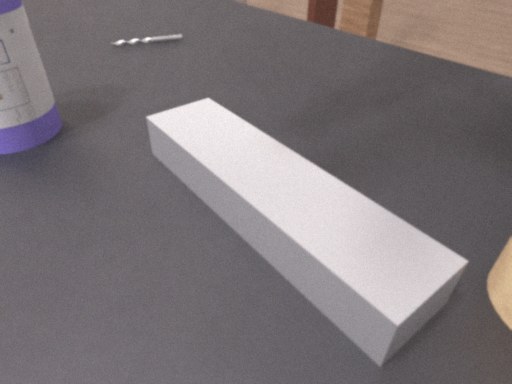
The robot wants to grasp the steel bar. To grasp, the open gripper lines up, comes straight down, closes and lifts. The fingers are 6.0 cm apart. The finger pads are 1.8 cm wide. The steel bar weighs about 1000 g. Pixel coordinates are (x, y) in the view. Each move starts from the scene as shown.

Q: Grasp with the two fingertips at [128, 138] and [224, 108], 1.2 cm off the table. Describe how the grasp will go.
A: It swings in the fingers, since they grip too far from its center of mass.

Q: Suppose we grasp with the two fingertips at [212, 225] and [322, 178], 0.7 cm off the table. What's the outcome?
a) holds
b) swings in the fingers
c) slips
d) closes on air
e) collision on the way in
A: a

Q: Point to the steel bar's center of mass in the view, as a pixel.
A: [269, 193]

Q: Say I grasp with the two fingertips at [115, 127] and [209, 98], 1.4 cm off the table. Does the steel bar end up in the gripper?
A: No

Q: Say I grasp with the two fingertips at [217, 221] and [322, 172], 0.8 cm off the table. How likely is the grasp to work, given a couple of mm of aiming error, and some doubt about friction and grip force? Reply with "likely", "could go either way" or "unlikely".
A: likely

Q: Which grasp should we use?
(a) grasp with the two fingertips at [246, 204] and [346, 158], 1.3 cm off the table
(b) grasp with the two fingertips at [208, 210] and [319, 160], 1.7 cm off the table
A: (b)

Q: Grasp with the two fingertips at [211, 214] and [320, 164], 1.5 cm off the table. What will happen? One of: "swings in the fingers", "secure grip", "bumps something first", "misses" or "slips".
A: secure grip

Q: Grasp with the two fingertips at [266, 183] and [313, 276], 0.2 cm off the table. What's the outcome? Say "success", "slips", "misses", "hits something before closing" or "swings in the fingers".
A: hits something before closing

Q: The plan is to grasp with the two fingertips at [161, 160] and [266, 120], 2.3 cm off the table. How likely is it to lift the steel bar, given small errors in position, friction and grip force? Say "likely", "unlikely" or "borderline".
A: borderline

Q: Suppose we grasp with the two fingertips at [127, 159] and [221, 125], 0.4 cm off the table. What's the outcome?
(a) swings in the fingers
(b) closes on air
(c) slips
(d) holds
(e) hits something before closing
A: a

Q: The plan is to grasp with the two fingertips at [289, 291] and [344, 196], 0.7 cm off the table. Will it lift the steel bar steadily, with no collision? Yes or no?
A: No
